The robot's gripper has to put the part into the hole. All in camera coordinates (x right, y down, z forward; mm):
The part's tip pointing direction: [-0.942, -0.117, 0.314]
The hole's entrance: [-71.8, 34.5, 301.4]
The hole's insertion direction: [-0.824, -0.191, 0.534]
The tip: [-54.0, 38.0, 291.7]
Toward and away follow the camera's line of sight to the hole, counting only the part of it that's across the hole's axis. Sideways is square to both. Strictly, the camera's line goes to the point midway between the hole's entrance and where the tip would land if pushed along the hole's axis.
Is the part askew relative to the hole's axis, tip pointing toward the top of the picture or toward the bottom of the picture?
Down
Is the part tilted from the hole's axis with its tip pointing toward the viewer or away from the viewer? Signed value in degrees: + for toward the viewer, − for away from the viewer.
12
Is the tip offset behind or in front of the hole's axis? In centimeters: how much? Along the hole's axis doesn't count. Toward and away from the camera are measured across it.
Behind, 0.14 cm
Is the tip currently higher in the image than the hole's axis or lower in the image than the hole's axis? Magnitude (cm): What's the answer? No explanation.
Higher, 0.09 cm
